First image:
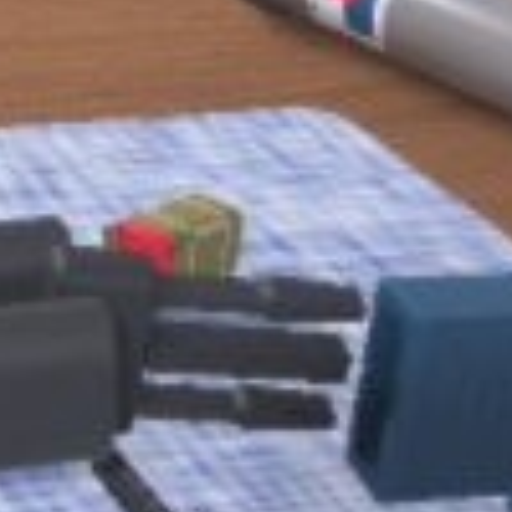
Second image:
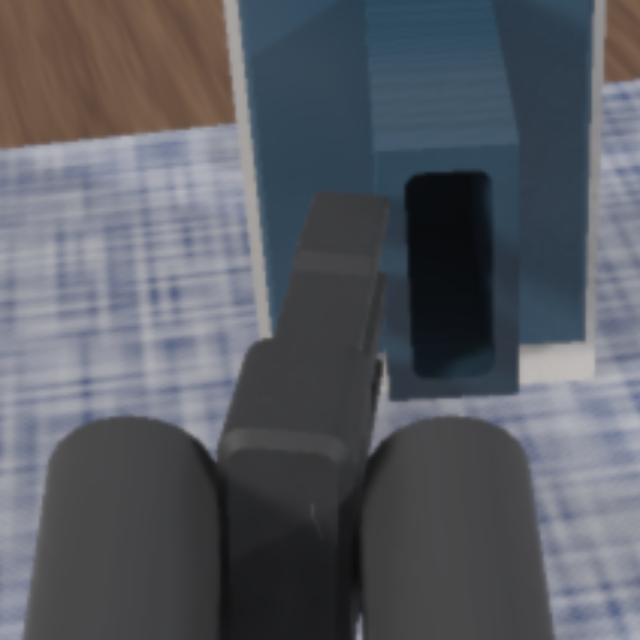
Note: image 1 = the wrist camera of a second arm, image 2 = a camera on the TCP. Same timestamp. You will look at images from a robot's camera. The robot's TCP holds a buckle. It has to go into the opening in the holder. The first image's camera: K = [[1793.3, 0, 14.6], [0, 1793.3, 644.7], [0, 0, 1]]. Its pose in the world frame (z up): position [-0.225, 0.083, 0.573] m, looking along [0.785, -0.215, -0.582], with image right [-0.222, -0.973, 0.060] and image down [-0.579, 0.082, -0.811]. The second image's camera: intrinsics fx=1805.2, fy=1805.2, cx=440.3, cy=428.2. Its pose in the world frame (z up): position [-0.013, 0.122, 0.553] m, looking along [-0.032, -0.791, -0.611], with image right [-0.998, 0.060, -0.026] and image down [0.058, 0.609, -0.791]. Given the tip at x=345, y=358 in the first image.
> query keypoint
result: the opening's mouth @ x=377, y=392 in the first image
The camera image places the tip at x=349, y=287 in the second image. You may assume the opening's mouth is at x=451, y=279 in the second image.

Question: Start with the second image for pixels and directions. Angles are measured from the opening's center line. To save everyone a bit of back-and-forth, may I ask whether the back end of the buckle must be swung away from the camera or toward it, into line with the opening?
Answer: Away

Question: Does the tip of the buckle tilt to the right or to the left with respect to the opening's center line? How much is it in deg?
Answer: 7.4° right

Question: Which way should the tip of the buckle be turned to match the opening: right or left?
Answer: Left

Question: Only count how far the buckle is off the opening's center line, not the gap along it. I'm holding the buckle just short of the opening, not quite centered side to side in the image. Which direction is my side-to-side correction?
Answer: Rightward.

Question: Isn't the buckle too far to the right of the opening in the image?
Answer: No

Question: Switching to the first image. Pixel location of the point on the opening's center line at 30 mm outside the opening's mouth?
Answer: x=171, y=403

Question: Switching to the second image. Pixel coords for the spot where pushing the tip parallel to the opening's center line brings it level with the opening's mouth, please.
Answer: x=349, y=281

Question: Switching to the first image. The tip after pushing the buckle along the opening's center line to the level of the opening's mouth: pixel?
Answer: x=352, y=358

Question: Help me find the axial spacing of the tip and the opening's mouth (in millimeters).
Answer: 1.1

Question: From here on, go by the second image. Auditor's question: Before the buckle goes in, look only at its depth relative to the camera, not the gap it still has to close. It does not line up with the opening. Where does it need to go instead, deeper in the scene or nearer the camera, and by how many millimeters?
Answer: Deeper in the scene, 0.6 mm

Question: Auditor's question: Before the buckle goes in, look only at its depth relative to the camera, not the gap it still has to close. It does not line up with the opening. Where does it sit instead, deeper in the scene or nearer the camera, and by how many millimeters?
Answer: Nearer the camera, 0.6 mm

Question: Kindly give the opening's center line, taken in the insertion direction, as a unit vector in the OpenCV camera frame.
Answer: [-0.06, -0.61, 0.79]

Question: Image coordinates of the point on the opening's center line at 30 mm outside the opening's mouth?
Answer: x=474, y=477

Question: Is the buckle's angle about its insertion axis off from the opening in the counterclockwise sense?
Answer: No.

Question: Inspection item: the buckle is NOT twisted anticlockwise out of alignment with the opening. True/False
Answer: True

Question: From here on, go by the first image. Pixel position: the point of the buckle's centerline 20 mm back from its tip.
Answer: x=208, y=349

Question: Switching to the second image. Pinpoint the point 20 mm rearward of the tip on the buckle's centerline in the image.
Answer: x=322, y=405

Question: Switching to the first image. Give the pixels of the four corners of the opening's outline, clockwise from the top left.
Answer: x=381, y=302, x=404, y=328, x=373, y=480, x=352, y=451

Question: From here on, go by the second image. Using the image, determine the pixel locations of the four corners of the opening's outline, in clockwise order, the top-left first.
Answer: x=403, y=173, x=492, y=169, x=494, y=375, x=412, y=380
